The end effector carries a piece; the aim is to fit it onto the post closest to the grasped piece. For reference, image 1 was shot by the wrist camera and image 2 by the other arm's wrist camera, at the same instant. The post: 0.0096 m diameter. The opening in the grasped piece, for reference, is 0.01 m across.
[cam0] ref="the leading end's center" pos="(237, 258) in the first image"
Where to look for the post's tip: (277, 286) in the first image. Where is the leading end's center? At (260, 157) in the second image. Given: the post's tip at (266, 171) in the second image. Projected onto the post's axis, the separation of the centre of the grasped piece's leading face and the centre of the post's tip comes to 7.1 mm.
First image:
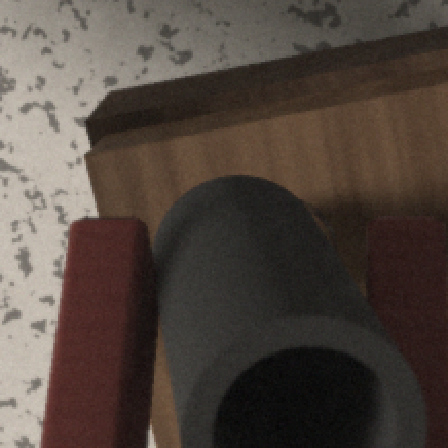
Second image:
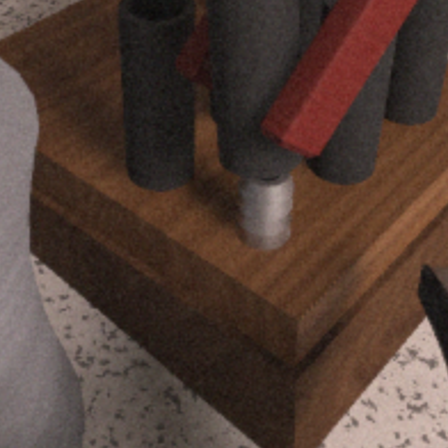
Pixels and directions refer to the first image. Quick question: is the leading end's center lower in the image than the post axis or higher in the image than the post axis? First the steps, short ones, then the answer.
Leading end at (237, 258), post at (277, 286)
Gap along the axis ≈ 7.1 mm
Pushed straight on, it lands at (244, 237)
Its miss has a component of 49.1 px up in the image
Scale that way ≈ 11.7 px/mm
Offset = 49.1 / 11.7 = 4.2 mm
So: Higher
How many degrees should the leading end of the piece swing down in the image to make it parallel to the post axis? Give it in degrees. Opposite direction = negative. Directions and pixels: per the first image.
1
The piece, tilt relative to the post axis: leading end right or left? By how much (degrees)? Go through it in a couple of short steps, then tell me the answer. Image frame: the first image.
Leading end at (237, 258)
30 mm back along its center line: (289, 392)
If it were straight, that would be at (198, 384)
The difference has a component of 90.3 px right
At about 17.36 px/mm, that's 90.3 / 17.36 = 5.2 mm
Its rear end leans asin(5.2 / 30) = 10° that way, so its leading end points left
So: Left, 10 degrees
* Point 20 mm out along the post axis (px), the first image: (264, 361)
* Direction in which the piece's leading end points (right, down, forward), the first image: [-0.16, -0.29, 0.94]
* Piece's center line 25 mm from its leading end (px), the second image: (252, 9)
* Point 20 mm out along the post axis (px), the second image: (273, 73)
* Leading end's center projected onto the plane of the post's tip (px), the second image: (258, 190)
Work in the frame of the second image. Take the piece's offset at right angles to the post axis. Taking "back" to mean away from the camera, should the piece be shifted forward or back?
back
